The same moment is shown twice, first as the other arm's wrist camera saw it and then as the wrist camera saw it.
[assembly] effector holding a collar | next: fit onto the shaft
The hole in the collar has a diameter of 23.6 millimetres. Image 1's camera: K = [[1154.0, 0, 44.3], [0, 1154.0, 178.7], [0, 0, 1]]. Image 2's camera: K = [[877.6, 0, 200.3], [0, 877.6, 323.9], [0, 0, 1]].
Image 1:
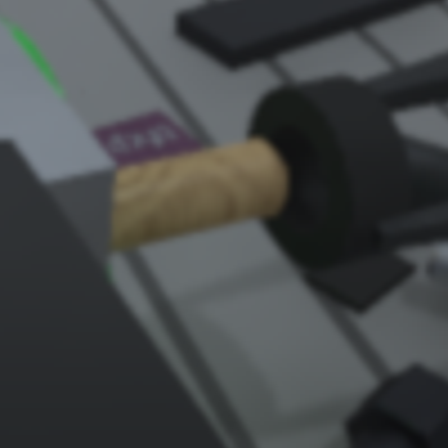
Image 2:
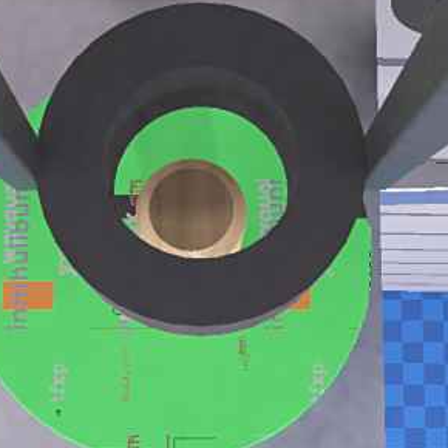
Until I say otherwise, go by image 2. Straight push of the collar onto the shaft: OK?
Yes. It's lined up and straight, so slide it straight on.
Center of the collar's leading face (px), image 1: [294, 179]
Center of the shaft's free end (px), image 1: [270, 175]
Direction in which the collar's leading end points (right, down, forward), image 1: [-0.93, 0.20, -0.32]
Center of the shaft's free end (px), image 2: [191, 209]
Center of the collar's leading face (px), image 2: [200, 190]
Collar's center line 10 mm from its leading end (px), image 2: [200, 170]
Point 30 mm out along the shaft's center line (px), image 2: [187, 145]
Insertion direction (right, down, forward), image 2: [0.00, 0.10, 0.99]
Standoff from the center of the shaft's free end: 5.3 mm
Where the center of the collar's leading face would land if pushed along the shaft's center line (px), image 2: [200, 200]
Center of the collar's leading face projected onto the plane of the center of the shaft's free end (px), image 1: [273, 184]
